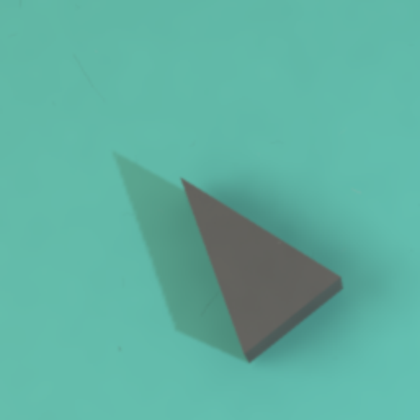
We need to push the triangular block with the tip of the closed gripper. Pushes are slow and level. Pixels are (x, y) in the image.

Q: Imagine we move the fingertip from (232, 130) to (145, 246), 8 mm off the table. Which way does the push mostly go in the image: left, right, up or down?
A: down

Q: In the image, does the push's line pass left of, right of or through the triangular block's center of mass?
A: Left of it

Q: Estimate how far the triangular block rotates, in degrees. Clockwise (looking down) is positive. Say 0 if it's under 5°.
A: -38
